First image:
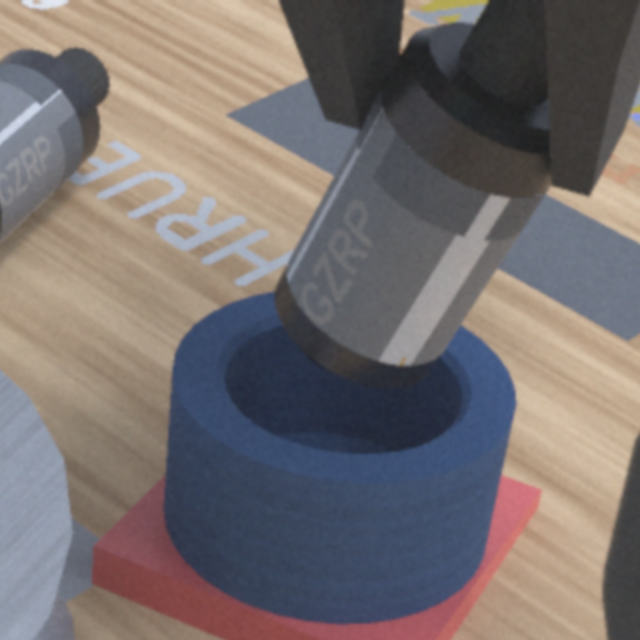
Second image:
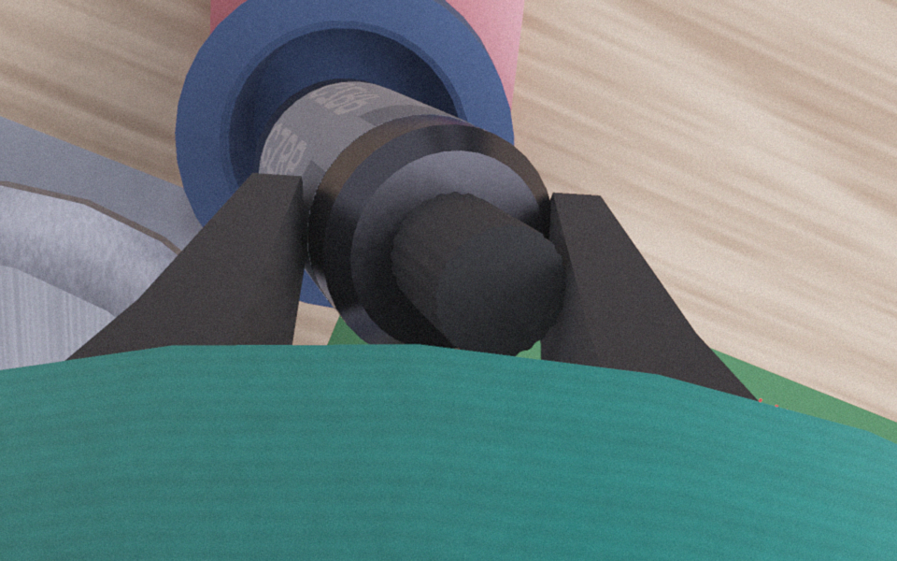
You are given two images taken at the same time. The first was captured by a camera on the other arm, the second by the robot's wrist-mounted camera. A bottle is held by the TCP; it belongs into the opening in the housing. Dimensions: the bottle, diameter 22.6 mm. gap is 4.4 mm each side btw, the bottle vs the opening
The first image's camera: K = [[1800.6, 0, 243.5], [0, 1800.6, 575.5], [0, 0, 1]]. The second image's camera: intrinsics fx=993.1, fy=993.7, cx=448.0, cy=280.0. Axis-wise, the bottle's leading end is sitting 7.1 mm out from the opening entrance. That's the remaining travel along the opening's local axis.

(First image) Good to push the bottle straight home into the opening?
Not yet. Swing the bottle's rear end 19° left and 5° away from the camera, pivoting on its leading end. Then push it straight in.
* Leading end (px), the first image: (348, 335)
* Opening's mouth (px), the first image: (344, 378)
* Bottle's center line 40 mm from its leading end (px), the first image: (498, 82)
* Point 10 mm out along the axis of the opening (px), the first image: (353, 312)
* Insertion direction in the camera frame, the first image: [-0.08, 0.76, 0.64]
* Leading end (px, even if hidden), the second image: (340, 166)
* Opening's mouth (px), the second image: (345, 149)
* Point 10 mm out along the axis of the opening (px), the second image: (337, 165)
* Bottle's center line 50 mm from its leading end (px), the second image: (487, 282)
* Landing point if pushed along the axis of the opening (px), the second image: (345, 155)
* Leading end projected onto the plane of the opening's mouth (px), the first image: (342, 381)
